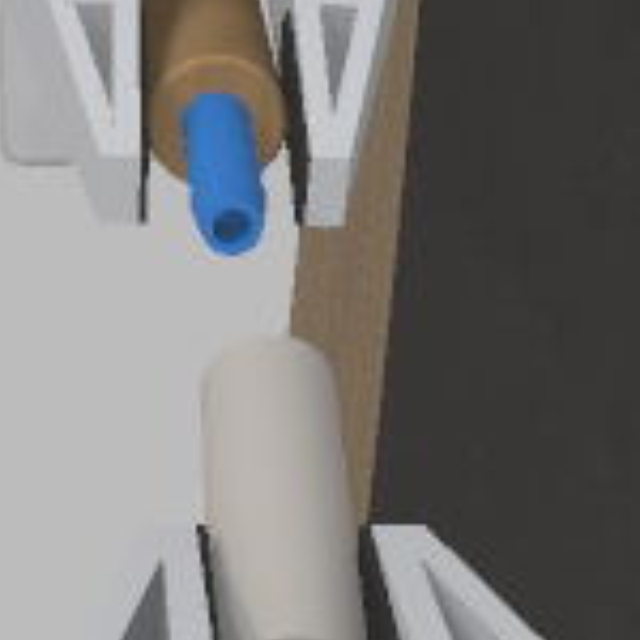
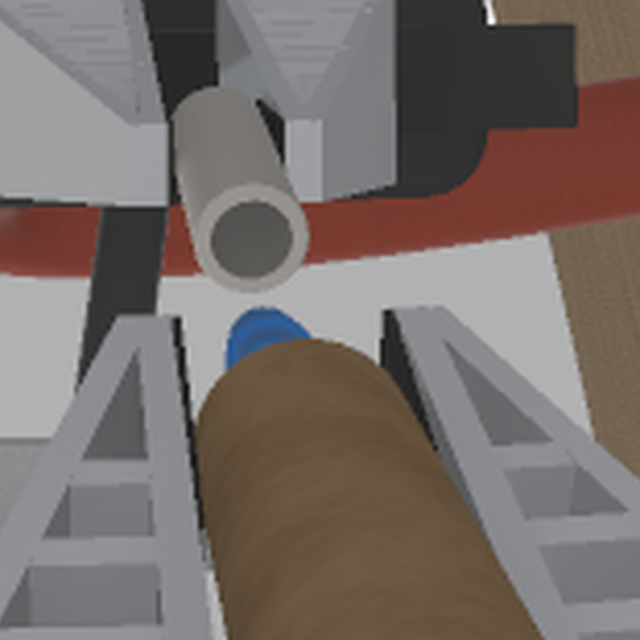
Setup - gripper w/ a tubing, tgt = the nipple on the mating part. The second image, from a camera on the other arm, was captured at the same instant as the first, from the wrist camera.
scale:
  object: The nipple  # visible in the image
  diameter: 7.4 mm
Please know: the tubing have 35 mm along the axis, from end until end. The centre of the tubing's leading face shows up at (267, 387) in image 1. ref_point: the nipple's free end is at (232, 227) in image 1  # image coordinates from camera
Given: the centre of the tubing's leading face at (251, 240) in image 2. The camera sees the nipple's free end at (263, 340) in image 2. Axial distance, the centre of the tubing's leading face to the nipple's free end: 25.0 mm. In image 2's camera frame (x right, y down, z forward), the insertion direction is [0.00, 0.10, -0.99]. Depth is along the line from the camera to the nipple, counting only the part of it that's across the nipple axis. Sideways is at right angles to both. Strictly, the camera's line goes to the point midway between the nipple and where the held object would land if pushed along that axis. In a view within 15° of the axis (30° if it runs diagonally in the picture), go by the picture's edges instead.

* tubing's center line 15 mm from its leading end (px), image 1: (277, 506)
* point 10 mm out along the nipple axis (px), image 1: (239, 275)
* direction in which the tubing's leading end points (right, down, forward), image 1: [0.03, -0.54, 0.84]
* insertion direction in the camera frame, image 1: [0.01, -0.43, 0.90]
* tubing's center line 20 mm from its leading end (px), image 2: (230, 175)
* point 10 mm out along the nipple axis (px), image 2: (252, 309)
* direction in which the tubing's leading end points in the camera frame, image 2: [0.02, 0.23, -0.97]
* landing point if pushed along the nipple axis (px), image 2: (281, 306)
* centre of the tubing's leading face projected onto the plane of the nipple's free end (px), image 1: (246, 255)

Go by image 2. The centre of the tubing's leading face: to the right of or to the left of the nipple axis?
right

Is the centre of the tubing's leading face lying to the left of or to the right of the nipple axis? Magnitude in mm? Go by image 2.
2.4 mm right

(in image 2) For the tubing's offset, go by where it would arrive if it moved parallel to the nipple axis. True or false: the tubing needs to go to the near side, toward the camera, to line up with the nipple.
False

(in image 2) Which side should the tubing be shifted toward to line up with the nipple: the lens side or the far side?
the far side

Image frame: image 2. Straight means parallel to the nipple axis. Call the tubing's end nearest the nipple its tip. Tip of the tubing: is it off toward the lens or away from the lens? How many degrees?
Away from the lens, 7.1°

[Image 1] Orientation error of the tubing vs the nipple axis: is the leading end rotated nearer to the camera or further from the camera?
nearer

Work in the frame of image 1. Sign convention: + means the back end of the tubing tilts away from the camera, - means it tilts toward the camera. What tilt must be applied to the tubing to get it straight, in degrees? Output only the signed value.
-7.0

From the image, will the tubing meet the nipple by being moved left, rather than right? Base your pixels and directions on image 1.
Yes

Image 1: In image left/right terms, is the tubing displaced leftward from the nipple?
No

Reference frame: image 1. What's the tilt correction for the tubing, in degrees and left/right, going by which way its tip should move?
2.3° left

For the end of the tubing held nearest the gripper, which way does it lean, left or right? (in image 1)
left
